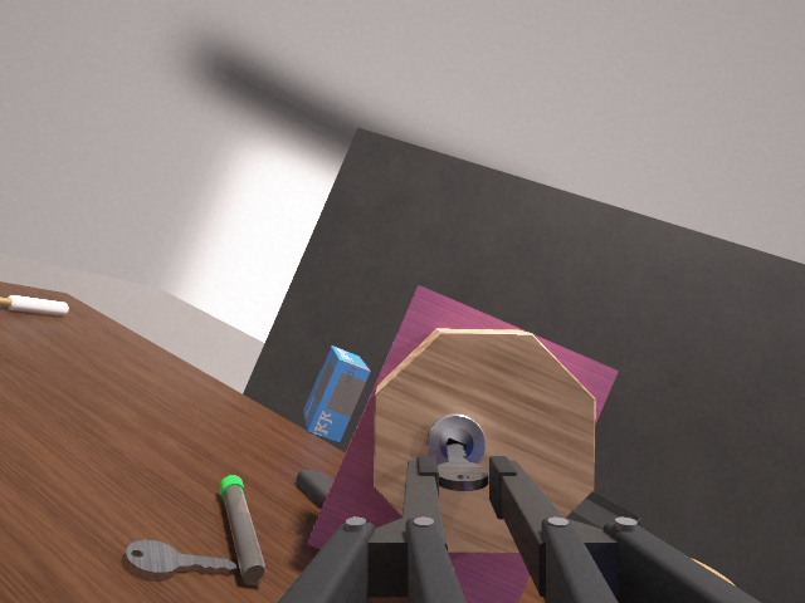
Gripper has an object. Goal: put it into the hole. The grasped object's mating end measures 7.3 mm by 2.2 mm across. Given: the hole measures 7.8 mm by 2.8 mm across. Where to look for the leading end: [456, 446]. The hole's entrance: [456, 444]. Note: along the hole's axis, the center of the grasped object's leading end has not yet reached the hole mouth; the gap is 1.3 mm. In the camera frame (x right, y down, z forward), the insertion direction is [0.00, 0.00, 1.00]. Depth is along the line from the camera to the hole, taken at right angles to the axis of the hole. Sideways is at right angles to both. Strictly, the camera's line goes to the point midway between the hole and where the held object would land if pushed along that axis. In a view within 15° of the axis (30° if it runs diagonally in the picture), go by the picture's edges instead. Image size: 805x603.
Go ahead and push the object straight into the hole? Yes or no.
No. Tilt the object's rear end 3° to the right and 2° toward the viewer, pivoting on its leading end. Roll it 23° clockwise, as seen from its rear end. Then guide it straight in.

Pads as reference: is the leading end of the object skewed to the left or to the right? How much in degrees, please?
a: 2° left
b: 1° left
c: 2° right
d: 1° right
c

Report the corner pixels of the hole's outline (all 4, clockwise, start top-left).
[448, 437], [467, 445], [464, 451], [445, 443]

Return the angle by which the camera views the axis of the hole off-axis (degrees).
16

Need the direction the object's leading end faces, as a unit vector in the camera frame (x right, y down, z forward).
[0.04, -0.06, 1.00]

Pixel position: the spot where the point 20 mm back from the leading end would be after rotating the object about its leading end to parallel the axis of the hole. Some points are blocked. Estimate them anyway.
[461, 462]

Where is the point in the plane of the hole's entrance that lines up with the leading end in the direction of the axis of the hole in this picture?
[455, 445]
